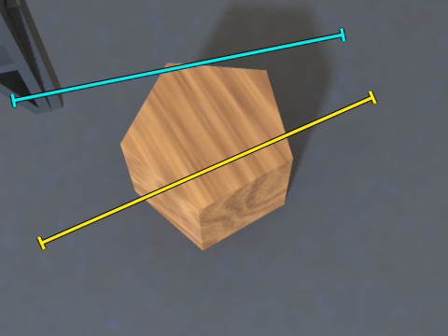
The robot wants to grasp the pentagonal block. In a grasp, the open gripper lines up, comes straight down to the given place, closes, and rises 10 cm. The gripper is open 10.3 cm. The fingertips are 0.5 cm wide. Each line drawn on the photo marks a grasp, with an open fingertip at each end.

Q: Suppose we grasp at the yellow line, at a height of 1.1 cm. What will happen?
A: It's held firmly, and lifts cleanly.
